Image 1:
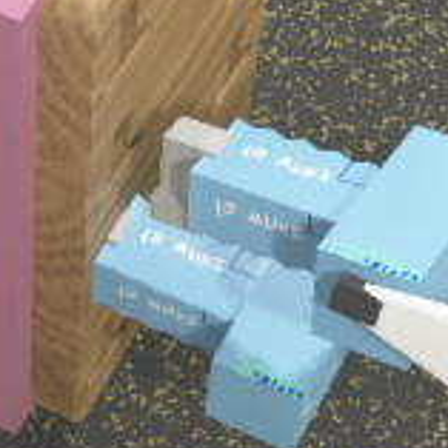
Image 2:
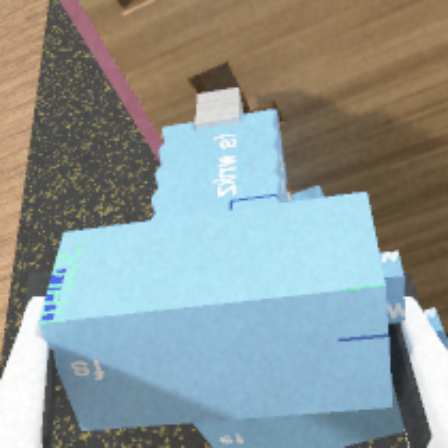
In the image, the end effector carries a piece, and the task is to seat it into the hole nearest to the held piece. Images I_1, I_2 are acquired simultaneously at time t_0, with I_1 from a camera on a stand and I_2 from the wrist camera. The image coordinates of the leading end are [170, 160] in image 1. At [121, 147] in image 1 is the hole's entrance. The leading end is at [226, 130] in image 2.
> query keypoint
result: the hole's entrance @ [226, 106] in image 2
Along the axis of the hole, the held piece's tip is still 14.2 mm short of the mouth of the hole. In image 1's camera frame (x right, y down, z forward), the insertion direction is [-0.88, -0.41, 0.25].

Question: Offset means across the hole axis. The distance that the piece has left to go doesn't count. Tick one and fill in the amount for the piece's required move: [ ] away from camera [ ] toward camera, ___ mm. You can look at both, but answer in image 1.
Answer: Away from camera, 3 mm
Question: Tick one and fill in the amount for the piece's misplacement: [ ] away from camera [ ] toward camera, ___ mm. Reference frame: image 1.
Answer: Toward camera, 3 mm
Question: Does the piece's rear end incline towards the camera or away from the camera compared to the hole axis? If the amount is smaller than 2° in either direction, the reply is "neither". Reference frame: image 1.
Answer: towards
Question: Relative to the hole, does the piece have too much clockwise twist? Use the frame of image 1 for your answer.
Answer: Yes.
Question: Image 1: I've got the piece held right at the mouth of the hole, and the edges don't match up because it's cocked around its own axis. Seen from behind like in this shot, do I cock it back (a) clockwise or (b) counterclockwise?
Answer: b
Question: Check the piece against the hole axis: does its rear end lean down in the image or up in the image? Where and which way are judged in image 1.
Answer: up
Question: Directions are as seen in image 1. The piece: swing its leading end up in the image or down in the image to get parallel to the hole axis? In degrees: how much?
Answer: up, 3.7°
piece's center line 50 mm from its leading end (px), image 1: [341, 220]
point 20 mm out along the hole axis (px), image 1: [189, 176]
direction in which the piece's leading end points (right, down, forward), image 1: [-0.85, -0.34, 0.40]
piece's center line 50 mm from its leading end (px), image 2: [221, 251]
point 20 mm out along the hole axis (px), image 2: [232, 153]
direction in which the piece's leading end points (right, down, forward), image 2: [0.11, -0.64, 0.76]
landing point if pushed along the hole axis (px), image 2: [221, 96]
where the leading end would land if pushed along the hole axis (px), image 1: [122, 139]
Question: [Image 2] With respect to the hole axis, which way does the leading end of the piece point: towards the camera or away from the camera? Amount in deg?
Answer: away, 8.6°
